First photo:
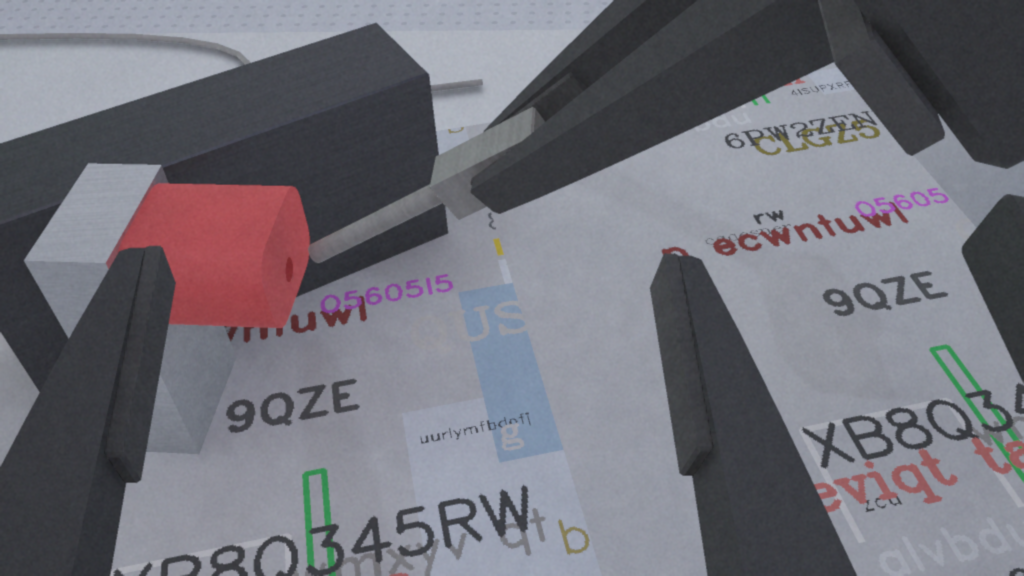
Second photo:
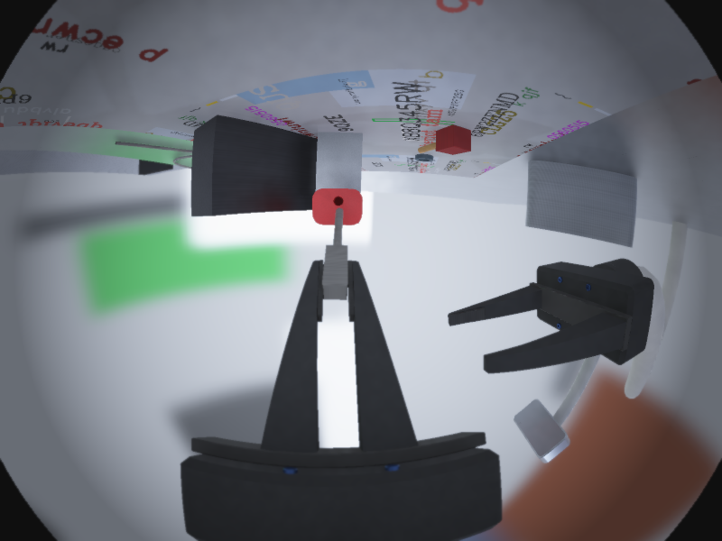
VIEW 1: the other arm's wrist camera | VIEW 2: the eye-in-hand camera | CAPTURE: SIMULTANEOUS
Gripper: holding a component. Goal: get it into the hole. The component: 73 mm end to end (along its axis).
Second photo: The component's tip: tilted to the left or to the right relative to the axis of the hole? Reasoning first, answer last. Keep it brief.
Tip at (339, 211)
50 mm back along its center line: (336, 260)
If it were straight, that would be at (339, 213)
The difference has a component of 3.8 px to the left
At about 1.91 px/mm, that's 3.8 / 1.91 = 2.0 mm
Its tail end leans asin(2.0 / 50) = 2° that way, so its tip points to the right
Answer: right
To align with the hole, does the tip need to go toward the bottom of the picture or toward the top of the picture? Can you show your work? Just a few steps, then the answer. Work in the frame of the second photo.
Tip at (339, 211), hole at (338, 200)
Gap along the axis ≈ 8.8 mm
Pushed straight in, it lands at (339, 210)
Its miss has a component of 10.1 px toward the bottom of the picture
Scale that way ≈ 1.35 px/mm
Offset = 10.1 / 1.35 = 7.5 mm
Answer: up
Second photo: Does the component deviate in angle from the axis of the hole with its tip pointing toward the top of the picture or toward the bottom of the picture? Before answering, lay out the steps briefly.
Tip at (339, 211)
50 mm back along its center line: (336, 260)
If it were straight, that would be at (339, 213)
The difference has a component of 48.4 px toward the bottom of the picture
At about 1.89 px/mm, that's 48.4 / 1.89 = 25.6 mm
Its tail end leans asin(25.6 / 50) = 31° that way, so its tip points toward the top of the picture
Answer: up
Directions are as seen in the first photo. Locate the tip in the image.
(315, 253)
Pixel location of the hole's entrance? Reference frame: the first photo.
(290, 269)
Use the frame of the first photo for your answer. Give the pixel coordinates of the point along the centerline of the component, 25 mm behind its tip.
(387, 217)
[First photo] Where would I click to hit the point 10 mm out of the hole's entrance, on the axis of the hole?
(325, 270)
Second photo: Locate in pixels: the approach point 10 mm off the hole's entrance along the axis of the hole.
(338, 200)
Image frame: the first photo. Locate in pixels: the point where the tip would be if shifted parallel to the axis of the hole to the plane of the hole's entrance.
(283, 252)
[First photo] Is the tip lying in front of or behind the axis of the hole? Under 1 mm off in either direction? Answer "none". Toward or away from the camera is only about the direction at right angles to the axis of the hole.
in front
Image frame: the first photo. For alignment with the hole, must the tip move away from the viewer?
yes
